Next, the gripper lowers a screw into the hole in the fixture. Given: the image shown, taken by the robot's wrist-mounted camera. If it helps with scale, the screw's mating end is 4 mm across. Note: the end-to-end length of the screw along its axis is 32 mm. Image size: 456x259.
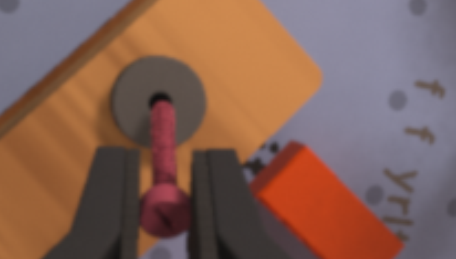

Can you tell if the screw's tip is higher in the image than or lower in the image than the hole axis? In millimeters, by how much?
lower, 1.2 mm

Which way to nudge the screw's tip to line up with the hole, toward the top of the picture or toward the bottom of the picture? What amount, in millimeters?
up, 1.2 mm

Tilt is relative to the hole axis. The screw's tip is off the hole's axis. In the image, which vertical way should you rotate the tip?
Down

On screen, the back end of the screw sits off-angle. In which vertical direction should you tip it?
Up

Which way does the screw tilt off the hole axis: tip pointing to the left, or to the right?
right
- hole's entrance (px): (160, 103)
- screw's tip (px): (162, 111)
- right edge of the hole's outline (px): (172, 103)
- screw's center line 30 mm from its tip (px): (165, 211)

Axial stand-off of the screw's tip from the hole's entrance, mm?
Unclear when looking along the axis: roughly 0 to 14 mm. A look from the side would help.
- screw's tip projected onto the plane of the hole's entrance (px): (160, 110)
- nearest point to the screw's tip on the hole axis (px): (162, 104)
